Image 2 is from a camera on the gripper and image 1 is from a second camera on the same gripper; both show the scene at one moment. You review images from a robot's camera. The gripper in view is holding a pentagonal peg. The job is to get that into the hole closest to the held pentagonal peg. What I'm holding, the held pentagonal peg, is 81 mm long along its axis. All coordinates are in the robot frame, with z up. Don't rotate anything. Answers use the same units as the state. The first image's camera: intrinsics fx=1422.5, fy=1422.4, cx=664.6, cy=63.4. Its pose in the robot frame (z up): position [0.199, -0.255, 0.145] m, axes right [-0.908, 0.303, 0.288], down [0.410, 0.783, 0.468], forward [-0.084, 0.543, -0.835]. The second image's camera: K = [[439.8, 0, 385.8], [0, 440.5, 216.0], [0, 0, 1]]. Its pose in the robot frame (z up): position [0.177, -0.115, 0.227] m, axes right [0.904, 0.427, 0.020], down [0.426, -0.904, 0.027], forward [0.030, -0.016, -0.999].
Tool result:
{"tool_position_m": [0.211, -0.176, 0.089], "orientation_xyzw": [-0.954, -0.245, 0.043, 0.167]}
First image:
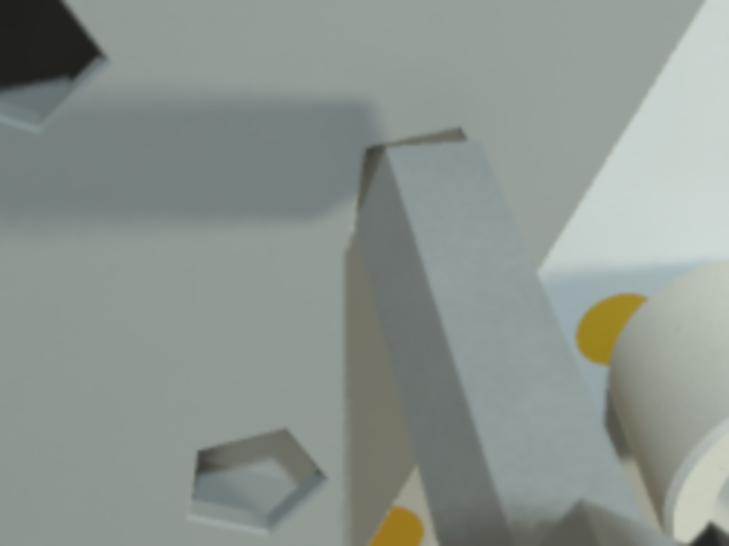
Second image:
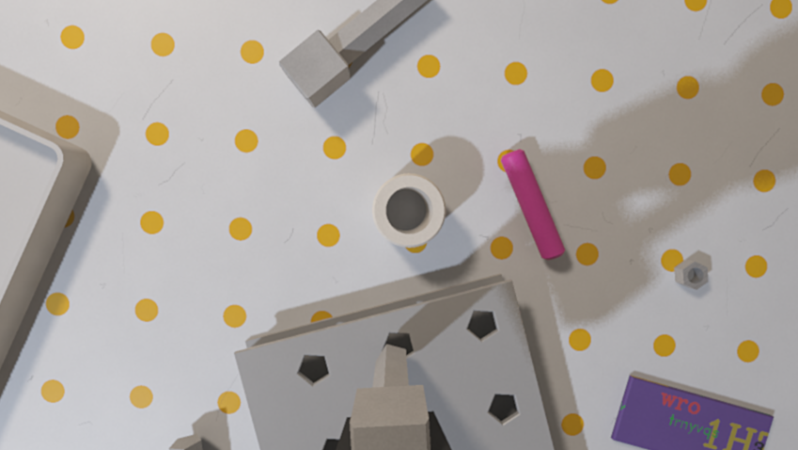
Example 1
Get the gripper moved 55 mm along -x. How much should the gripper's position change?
[-0.055, 0.000, 0.000]
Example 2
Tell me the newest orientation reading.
[-0.954, -0.245, 0.043, 0.167]
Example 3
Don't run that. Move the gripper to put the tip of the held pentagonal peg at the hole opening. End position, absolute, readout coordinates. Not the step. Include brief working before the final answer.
Now at [0.211, -0.176, 0.089]
Move by [0.001, 0.004, -0.008]
x: 0.211 + 0.001 = 0.212
y: -0.176 + 0.004 = -0.172
z: 0.089 - 0.008 = 0.081
Answer: [0.212, -0.172, 0.081]
